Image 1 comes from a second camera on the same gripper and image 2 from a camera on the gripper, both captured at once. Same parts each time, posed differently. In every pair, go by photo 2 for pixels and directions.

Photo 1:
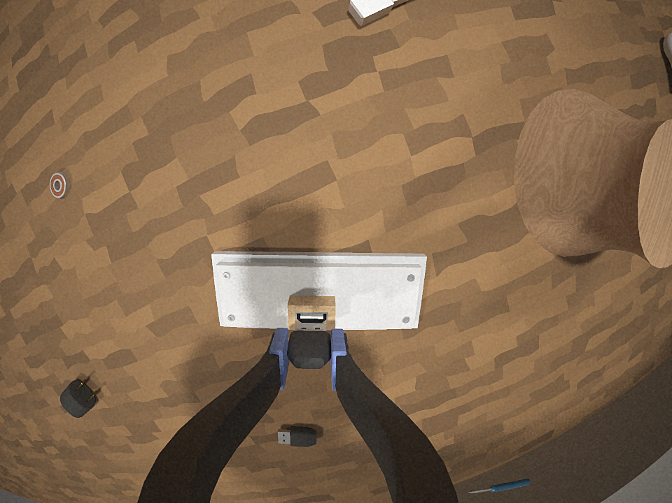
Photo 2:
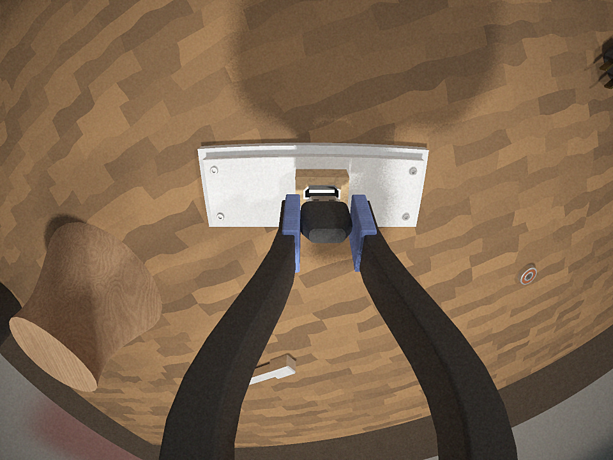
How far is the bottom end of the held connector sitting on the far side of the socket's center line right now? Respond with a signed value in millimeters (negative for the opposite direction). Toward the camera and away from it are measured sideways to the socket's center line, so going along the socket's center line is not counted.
0.0
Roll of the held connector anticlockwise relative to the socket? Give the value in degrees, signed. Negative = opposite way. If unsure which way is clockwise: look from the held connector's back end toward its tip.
0
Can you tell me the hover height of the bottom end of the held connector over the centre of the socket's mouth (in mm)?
9.3

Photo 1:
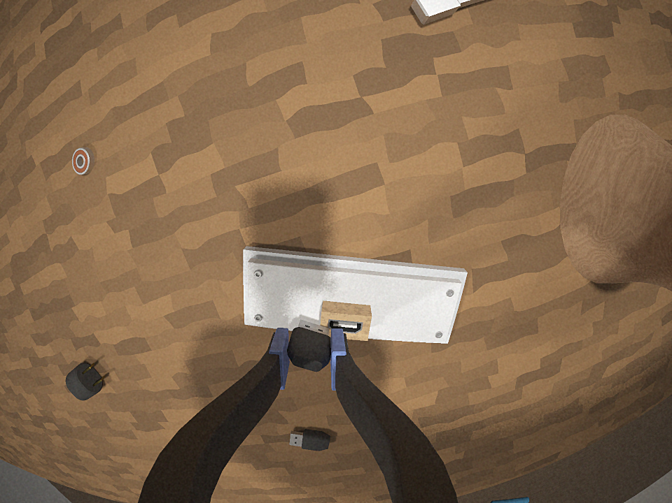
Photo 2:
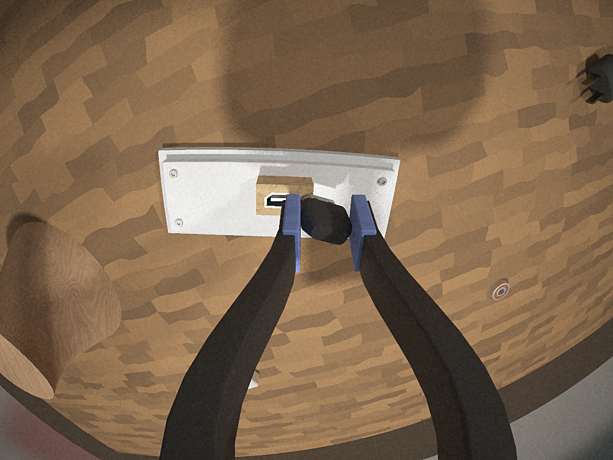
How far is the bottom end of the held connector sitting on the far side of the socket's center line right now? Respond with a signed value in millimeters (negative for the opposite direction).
1.9
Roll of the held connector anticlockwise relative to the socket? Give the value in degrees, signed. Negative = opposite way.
-13
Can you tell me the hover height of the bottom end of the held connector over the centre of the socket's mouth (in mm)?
1.8
